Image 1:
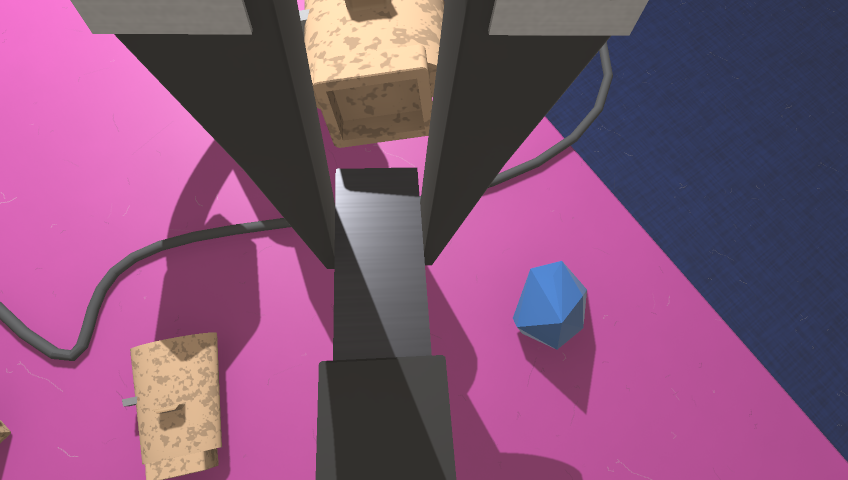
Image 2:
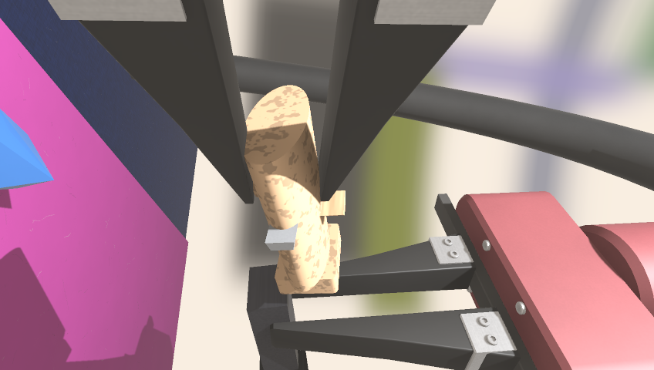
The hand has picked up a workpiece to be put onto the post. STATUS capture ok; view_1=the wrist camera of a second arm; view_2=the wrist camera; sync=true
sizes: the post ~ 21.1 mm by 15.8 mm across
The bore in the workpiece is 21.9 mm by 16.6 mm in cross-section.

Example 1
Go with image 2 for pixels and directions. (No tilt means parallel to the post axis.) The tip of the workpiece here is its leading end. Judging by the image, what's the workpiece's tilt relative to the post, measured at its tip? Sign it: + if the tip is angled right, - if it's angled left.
5°
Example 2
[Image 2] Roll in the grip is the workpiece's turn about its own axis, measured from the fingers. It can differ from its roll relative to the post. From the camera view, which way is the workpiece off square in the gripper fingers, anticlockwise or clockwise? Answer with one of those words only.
clockwise
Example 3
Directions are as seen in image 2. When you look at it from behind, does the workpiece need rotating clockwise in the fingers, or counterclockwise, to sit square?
counterclockwise
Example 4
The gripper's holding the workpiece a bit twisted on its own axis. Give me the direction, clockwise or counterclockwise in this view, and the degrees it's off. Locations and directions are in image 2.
Clockwise, 10°
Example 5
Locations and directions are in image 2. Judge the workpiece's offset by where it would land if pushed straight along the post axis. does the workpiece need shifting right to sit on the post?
no
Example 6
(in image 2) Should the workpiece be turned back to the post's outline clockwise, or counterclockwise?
counterclockwise
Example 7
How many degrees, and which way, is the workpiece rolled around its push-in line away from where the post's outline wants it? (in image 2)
10° clockwise.
